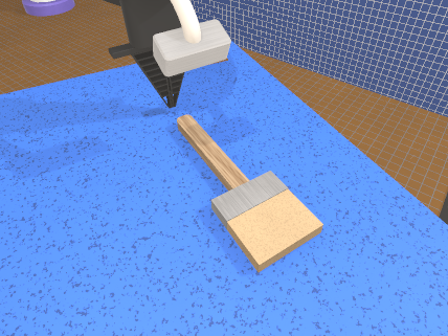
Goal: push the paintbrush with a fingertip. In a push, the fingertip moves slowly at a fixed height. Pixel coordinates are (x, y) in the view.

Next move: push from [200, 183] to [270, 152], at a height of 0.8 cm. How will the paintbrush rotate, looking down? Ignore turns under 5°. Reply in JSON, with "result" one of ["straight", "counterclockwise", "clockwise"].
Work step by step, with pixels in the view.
In the view, it goes mostly right.
The center of mass is at [242, 190].
The push's line passes above the center of mass.
Pushing right, above the center of mass, turns it clockwise.
Answer: {"result": "clockwise"}
